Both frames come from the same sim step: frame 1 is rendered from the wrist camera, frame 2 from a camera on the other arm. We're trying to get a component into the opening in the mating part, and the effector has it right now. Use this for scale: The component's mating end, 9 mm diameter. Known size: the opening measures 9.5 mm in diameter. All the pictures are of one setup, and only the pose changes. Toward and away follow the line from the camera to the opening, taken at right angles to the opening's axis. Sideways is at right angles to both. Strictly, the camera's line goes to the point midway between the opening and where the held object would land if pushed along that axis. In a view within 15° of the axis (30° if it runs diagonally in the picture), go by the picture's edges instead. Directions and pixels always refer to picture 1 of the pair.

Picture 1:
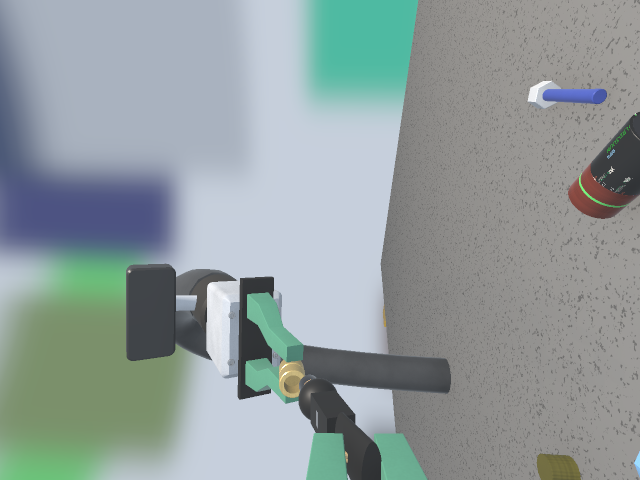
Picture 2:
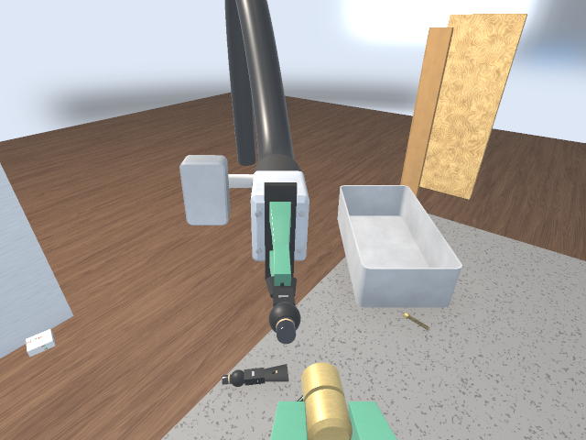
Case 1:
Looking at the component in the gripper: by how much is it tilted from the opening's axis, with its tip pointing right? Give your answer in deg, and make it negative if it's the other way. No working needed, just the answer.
-10
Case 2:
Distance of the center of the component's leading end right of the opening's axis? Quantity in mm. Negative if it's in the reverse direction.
+7
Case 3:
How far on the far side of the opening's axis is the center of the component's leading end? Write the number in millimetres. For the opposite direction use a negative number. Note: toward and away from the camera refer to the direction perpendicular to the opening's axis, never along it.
-10
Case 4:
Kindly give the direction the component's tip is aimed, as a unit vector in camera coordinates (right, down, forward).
[-0.28, 0.00, 0.96]

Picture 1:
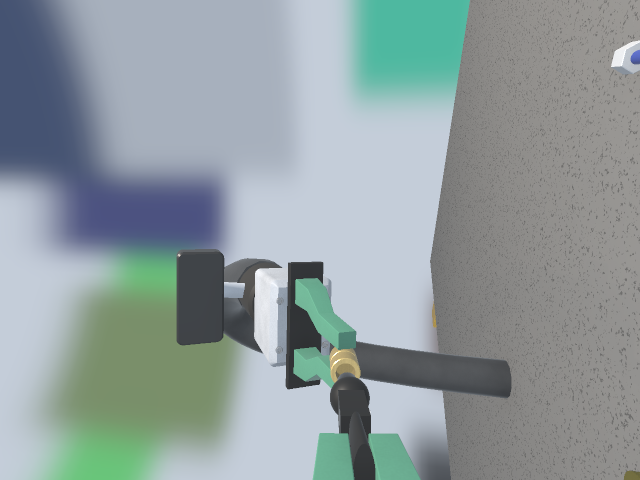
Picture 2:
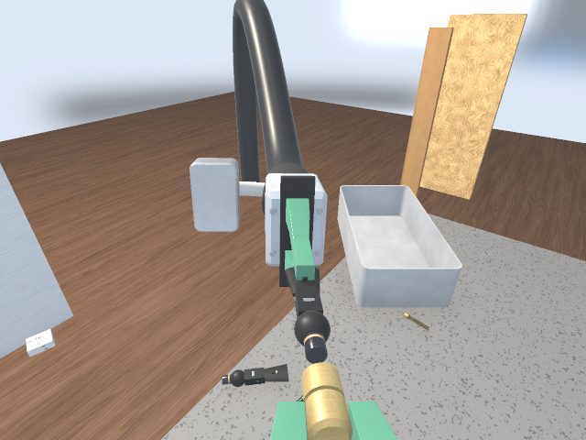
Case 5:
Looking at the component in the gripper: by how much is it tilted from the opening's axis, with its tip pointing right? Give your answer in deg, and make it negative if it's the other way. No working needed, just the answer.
0
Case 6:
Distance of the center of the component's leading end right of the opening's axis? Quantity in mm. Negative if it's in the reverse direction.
0
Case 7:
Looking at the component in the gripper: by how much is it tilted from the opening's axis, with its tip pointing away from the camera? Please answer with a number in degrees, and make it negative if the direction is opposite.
0
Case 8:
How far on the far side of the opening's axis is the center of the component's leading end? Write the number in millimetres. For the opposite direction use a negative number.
0
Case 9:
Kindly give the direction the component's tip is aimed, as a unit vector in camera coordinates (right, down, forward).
[0.01, -0.01, 1.00]

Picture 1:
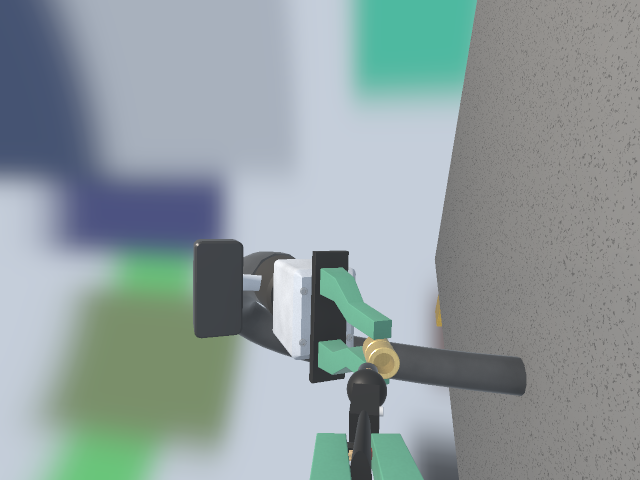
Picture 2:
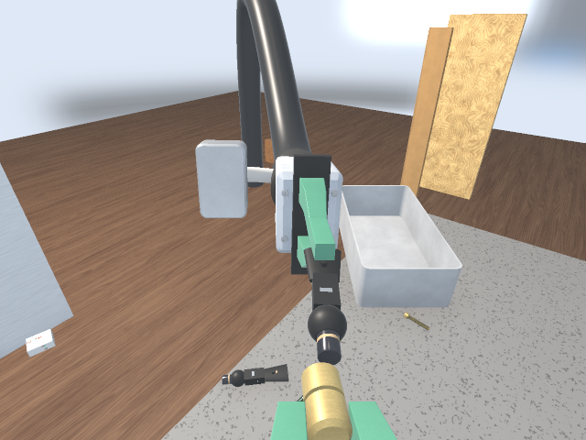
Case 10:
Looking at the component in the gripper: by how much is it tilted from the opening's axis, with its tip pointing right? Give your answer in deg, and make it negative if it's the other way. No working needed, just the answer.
+10
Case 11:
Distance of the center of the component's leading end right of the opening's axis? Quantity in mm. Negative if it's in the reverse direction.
-8
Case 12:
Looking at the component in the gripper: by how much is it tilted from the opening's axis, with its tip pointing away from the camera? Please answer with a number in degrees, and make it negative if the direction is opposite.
-2
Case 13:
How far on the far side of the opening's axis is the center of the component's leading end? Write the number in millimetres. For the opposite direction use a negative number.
0
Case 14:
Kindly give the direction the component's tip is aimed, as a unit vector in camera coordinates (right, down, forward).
[0.16, -0.10, 0.98]

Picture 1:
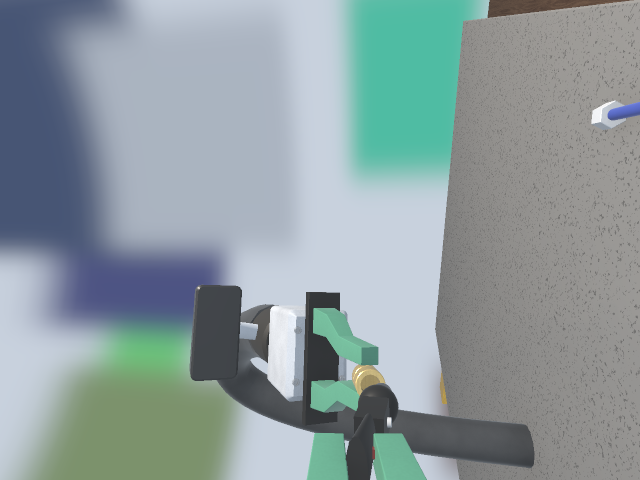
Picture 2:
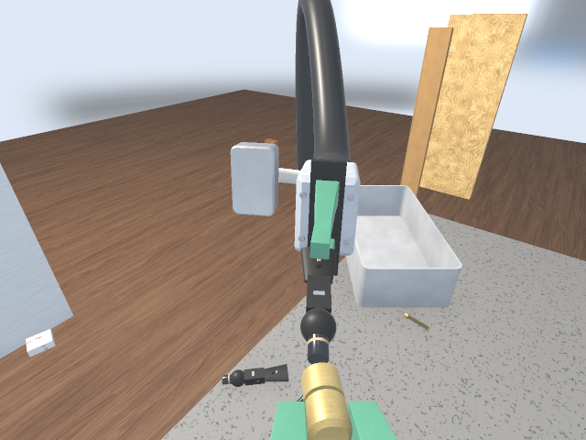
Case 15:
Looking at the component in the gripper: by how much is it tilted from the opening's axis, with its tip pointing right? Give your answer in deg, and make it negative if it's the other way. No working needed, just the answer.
+15
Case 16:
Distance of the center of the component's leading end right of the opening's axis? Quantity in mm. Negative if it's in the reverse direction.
+4
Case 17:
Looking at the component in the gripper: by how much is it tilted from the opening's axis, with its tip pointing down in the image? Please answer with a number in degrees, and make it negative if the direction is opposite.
-7
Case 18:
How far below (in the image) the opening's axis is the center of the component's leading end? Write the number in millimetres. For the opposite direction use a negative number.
+1
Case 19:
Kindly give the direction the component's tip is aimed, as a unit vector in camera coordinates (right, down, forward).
[0.27, 0.07, 0.96]

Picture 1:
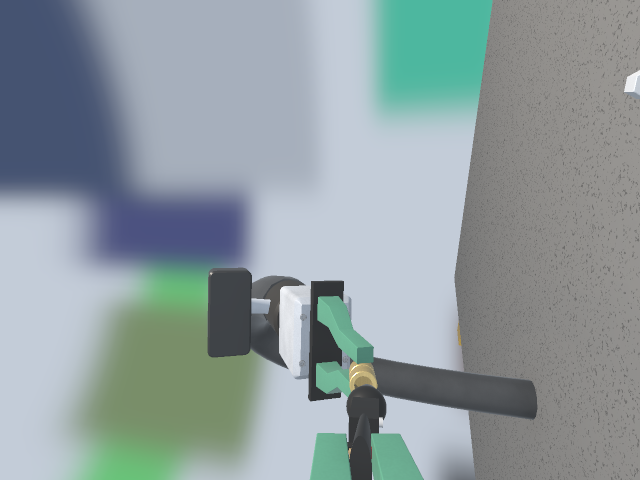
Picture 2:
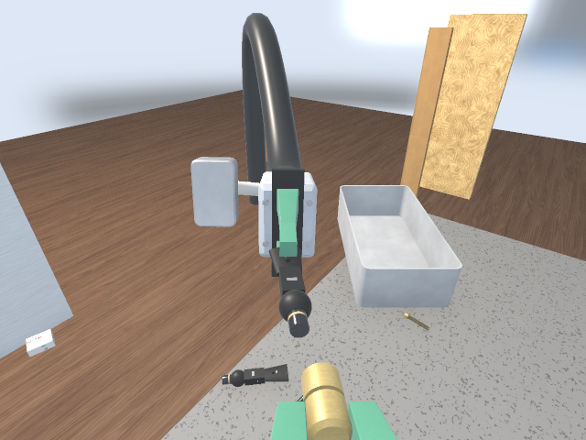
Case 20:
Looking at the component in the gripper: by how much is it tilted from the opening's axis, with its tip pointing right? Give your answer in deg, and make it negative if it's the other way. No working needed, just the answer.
+5
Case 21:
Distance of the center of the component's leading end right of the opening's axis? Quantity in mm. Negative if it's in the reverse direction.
+1
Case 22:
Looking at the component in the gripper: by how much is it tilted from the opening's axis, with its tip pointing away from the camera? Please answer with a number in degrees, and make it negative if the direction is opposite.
+4
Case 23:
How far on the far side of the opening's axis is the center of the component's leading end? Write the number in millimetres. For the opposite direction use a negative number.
-5
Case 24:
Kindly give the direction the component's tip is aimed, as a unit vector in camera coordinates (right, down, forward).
[0.16, 0.09, 0.98]

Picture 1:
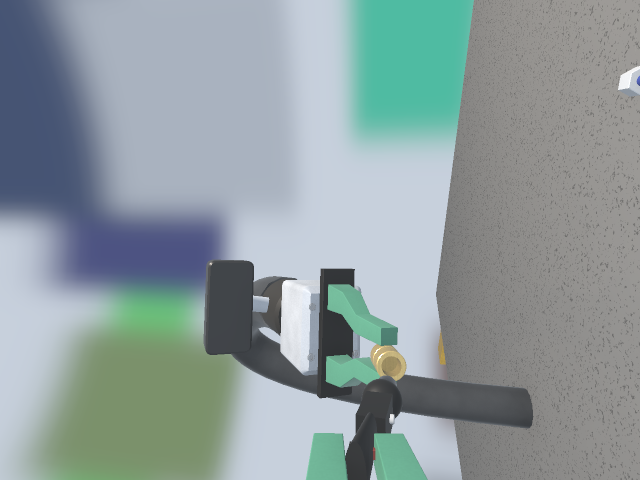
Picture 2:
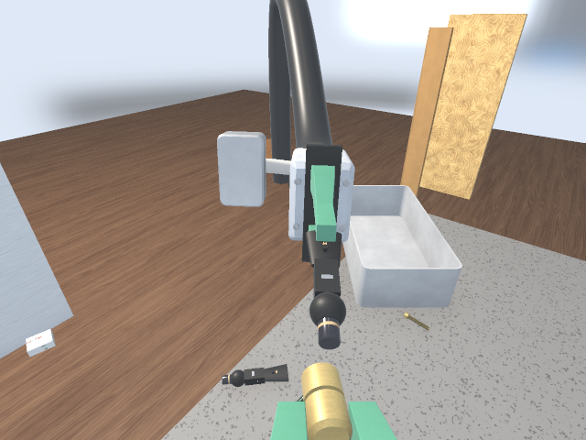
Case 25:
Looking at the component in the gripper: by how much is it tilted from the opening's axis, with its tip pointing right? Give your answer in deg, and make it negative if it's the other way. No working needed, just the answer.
+17
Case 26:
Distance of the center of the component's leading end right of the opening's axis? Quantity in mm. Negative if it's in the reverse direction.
-4
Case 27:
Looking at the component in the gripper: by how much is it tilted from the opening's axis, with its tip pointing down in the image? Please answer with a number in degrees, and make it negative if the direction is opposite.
-5
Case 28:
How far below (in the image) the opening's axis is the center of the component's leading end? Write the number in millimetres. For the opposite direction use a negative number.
+5
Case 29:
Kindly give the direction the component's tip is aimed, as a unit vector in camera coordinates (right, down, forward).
[0.30, 0.00, 0.95]
